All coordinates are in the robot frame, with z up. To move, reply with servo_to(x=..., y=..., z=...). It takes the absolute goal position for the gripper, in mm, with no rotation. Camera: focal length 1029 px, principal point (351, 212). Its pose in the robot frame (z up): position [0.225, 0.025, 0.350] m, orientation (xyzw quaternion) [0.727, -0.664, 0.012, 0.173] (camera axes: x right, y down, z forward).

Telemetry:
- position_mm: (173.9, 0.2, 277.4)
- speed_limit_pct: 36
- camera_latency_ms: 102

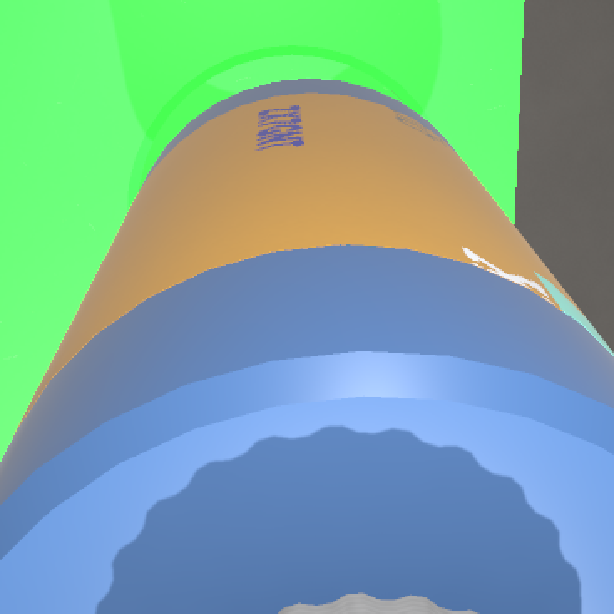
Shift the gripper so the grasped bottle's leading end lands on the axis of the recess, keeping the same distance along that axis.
servo_to(x=173.5, y=0.4, z=277.4)
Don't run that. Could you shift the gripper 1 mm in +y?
servo_to(x=173.9, y=1.2, z=277.4)
